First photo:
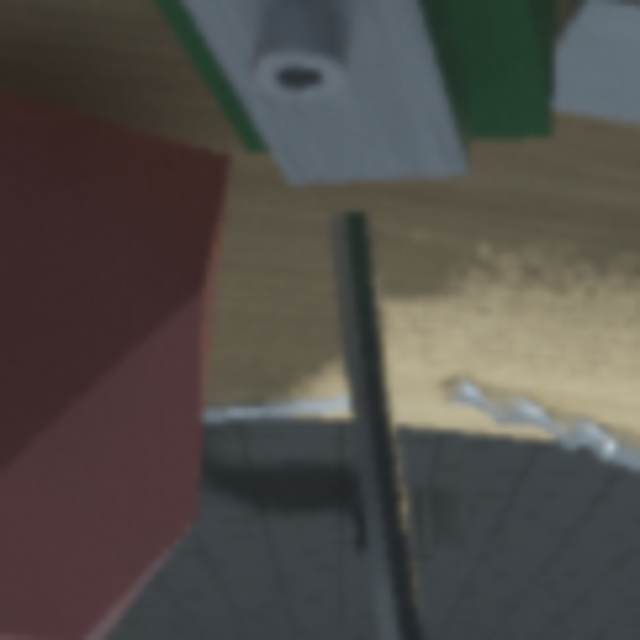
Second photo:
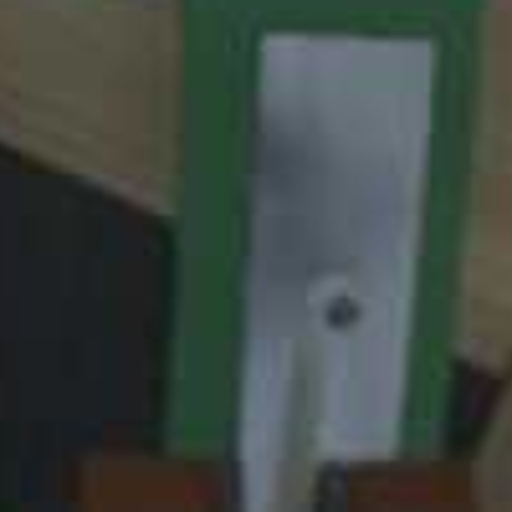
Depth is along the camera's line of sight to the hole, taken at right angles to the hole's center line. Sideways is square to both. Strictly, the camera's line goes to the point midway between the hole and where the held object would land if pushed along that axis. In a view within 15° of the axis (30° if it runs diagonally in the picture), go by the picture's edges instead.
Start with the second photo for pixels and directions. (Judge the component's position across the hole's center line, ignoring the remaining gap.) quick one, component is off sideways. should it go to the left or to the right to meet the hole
to the right
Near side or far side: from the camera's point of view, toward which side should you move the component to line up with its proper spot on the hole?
Far side
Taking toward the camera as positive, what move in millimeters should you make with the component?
-4.1 mm
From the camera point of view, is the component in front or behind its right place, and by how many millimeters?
In front, 4.1 mm
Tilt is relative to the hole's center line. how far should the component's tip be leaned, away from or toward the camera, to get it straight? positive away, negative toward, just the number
-6°
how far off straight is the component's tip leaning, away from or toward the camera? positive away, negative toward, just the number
+6°
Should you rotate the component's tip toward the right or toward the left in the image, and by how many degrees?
Toward the left, 7°
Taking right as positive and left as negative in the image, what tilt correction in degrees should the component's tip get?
-7°
